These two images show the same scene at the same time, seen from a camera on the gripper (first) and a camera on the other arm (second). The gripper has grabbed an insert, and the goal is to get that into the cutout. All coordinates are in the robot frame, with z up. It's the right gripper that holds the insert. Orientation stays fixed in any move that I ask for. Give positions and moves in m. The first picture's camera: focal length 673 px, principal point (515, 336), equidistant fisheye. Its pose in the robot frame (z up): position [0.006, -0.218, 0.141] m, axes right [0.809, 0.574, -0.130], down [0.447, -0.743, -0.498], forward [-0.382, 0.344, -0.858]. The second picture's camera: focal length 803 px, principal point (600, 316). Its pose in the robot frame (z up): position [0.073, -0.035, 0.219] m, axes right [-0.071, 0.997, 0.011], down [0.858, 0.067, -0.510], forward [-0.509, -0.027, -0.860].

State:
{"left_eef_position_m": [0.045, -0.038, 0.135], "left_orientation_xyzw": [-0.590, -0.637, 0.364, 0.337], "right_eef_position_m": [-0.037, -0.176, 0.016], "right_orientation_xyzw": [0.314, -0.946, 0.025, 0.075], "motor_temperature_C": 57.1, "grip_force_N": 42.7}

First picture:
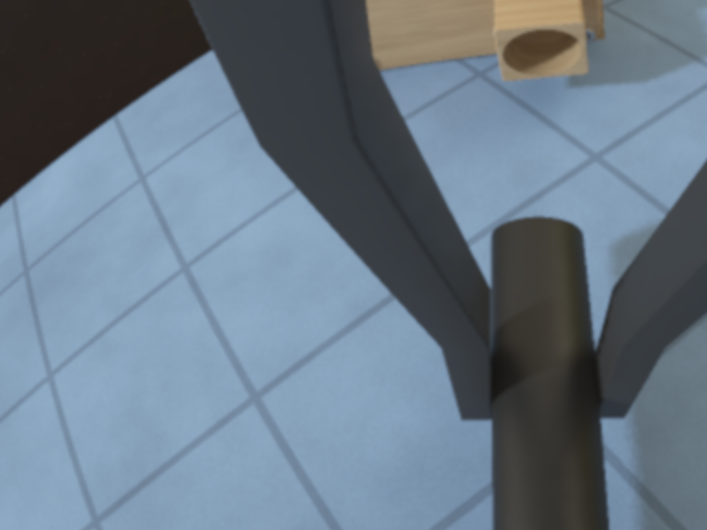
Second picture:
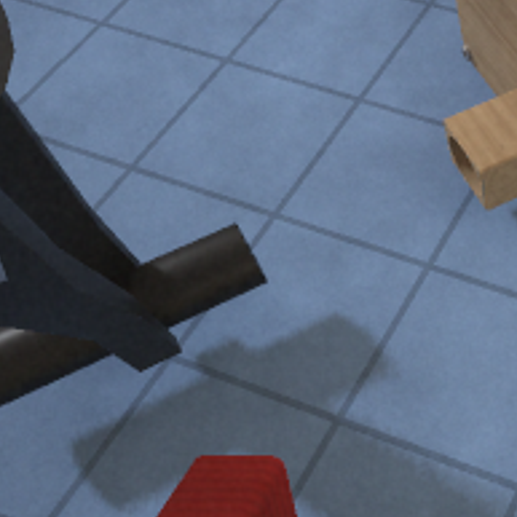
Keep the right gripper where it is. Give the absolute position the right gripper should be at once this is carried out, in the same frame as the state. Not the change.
[-0.037, -0.176, 0.016]
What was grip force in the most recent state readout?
42.7 N
